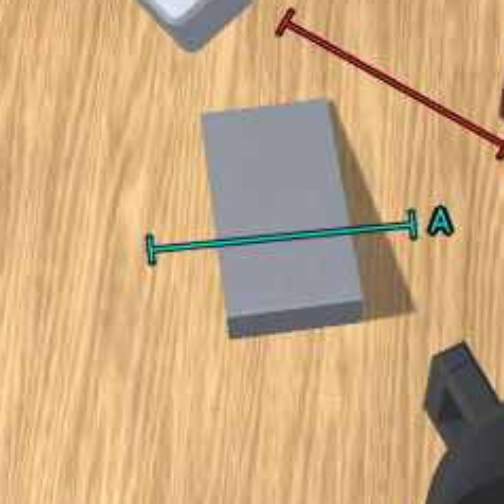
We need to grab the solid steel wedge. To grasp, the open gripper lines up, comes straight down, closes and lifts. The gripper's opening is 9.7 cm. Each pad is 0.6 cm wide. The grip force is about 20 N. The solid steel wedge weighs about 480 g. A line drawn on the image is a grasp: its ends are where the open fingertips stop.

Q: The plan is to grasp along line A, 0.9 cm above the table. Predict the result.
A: It's held firmly, and lifts cleanly.
